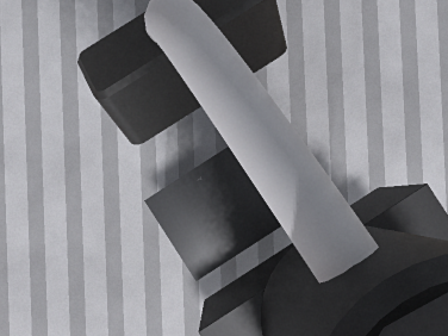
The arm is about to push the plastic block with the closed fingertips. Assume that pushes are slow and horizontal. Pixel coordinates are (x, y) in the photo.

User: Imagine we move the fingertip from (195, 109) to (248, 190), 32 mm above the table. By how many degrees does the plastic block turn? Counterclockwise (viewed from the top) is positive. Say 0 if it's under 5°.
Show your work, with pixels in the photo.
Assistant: In the photo, it goes mostly down.
The center of mass is at (217, 209).
The push's line passes right of the center of mass.
Pushing down, right of the center of mass, turns it clockwise.
Answer: -36
